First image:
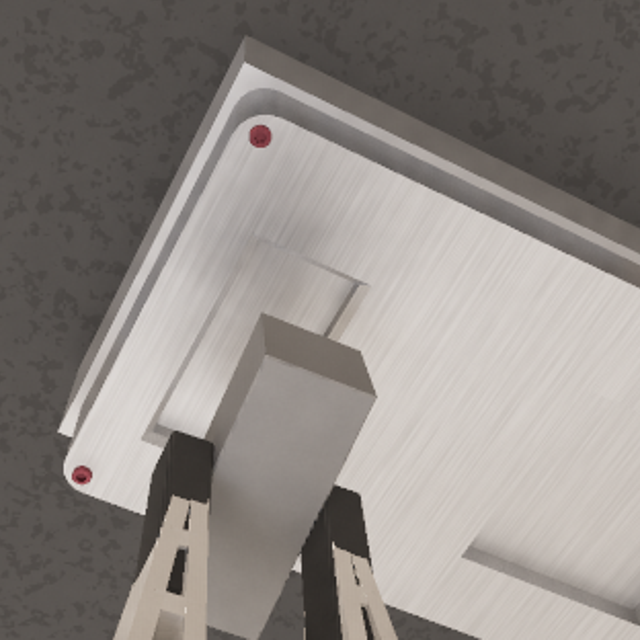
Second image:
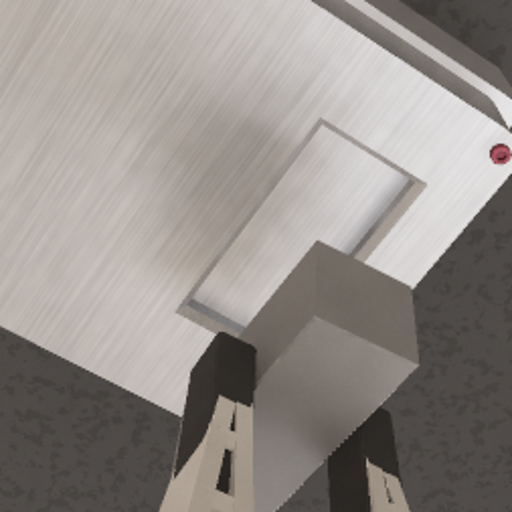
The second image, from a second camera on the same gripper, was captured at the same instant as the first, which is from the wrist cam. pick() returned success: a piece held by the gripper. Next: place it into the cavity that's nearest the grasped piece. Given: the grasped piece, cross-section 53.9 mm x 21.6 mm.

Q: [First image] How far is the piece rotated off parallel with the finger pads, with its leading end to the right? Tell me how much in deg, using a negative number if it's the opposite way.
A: 2

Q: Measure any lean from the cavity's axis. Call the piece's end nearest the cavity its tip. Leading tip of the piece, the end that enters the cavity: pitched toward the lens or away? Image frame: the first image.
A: Away

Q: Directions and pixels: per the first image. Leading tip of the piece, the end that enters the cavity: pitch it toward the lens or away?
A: Toward the lens

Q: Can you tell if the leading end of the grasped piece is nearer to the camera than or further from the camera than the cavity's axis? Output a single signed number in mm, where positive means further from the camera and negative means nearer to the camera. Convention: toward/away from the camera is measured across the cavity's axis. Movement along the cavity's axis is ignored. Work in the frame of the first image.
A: -3

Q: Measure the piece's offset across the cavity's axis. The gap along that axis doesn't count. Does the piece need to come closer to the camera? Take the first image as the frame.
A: No.

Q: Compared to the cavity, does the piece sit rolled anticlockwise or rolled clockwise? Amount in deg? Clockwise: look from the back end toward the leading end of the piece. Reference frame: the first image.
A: 3° anticlockwise
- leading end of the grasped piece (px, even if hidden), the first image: (257, 445)
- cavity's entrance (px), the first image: (252, 365)
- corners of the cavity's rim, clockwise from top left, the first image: (257, 243), (360, 289), (248, 474), (150, 436)
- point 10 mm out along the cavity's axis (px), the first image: (252, 390)
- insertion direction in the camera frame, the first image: [-0.03, -0.36, 0.93]
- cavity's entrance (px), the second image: (298, 249)
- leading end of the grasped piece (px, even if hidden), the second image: (292, 345)
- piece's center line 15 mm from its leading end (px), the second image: (288, 406)
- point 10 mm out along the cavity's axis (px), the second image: (298, 273)
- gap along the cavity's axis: 32 mm
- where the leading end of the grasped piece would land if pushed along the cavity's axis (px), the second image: (292, 258)
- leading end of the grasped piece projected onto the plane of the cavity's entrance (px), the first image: (256, 356)

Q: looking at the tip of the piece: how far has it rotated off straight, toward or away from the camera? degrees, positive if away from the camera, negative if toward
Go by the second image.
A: -9°

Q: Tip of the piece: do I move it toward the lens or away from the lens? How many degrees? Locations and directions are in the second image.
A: Away from the lens, 9°
